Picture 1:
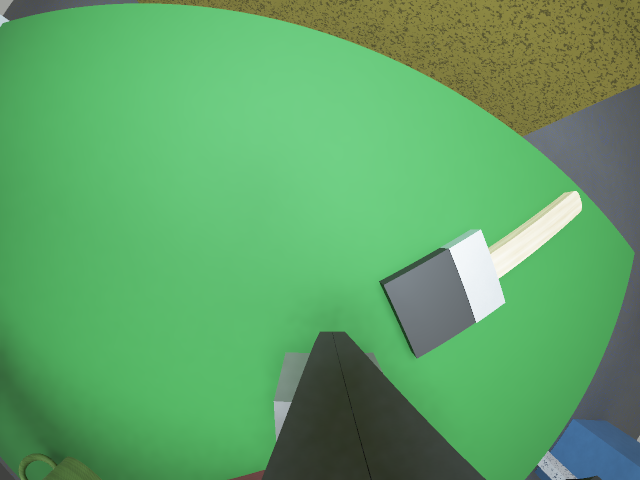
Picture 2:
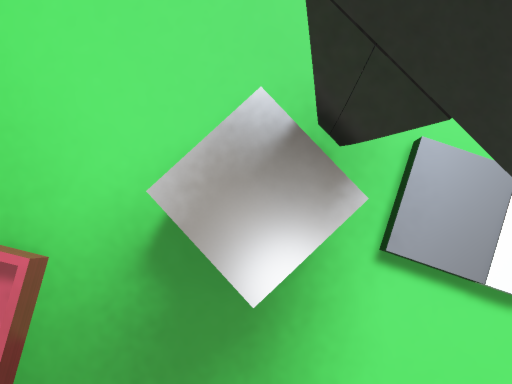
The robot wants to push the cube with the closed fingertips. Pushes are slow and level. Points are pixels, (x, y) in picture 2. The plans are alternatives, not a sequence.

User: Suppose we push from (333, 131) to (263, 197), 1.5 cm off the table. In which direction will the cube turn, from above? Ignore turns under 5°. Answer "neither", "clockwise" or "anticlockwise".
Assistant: neither

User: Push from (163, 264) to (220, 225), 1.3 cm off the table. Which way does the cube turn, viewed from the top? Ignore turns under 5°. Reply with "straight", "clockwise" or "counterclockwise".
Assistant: straight

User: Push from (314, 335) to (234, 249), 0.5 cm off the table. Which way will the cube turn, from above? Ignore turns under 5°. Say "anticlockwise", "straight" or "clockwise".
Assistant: clockwise

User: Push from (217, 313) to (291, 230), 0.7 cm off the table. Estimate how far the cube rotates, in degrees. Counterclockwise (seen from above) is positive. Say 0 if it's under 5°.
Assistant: 23

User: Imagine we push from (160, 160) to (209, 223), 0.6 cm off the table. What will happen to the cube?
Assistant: It slides, and turns counterclockwise by about 30° (seen from above).

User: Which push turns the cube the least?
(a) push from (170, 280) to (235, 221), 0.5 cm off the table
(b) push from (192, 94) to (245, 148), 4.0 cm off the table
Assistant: (a)
